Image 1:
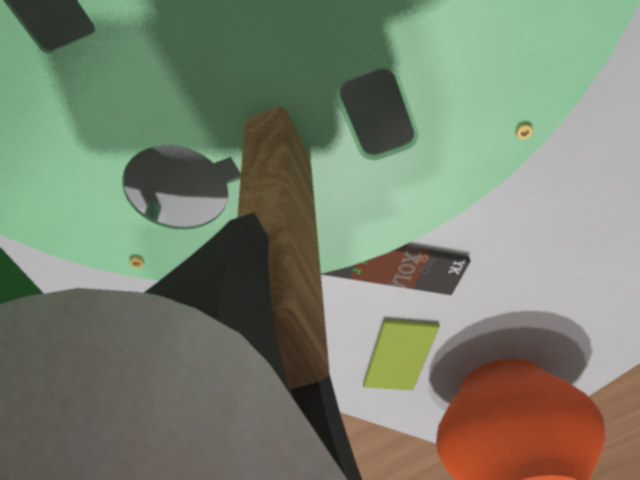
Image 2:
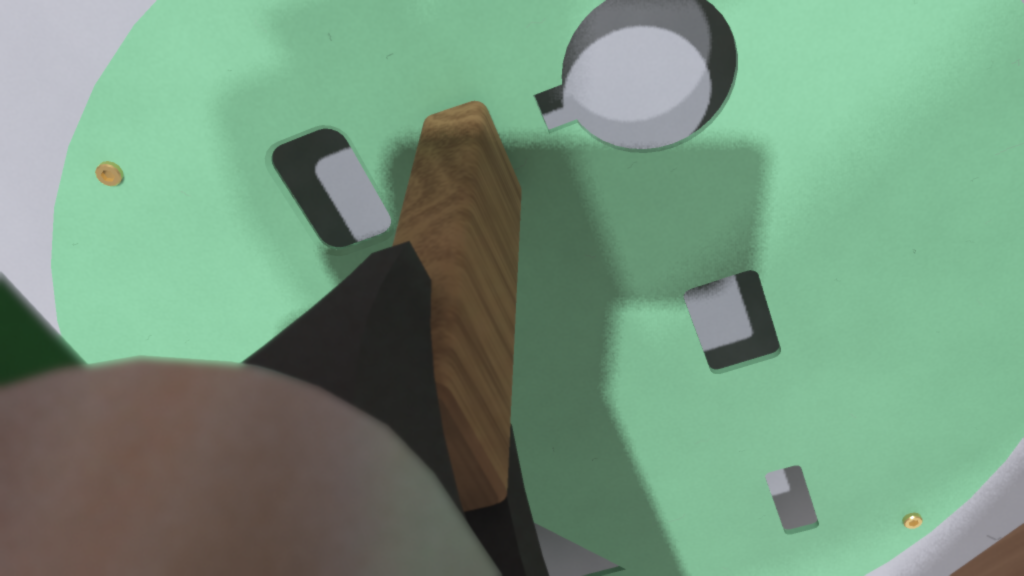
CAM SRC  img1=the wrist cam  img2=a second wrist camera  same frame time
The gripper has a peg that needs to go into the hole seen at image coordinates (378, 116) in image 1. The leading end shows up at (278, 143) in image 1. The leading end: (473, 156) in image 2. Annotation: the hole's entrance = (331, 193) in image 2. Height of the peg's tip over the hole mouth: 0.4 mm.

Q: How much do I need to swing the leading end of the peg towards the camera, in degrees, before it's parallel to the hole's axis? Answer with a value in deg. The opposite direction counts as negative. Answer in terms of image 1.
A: 1
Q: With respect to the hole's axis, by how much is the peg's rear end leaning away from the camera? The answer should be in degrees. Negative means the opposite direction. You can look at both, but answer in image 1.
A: -1
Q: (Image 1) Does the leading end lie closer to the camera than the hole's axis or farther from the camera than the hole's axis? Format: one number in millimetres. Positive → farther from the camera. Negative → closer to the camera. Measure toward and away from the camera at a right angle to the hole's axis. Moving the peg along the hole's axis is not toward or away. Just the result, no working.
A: 6.1
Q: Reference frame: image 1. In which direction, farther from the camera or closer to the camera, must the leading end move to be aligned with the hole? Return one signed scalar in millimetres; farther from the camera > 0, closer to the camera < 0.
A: -6.1
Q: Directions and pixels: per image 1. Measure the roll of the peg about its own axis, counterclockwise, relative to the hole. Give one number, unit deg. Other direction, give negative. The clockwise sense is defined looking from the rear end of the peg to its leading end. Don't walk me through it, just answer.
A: -1
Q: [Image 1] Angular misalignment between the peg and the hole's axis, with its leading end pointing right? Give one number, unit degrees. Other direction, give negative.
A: -2
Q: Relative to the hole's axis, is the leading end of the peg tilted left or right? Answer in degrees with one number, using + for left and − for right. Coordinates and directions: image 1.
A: 2
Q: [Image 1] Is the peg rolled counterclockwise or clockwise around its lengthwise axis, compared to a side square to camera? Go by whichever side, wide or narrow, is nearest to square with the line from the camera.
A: Counterclockwise
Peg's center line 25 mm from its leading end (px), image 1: (279, 199)
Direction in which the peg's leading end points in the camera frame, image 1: [-0.07, -0.64, 0.76]
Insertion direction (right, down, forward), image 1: [-0.03, -0.66, 0.75]
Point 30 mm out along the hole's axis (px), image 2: (301, 290)
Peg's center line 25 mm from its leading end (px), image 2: (462, 234)
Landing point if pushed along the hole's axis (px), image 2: (474, 155)
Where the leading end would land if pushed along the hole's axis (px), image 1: (279, 142)
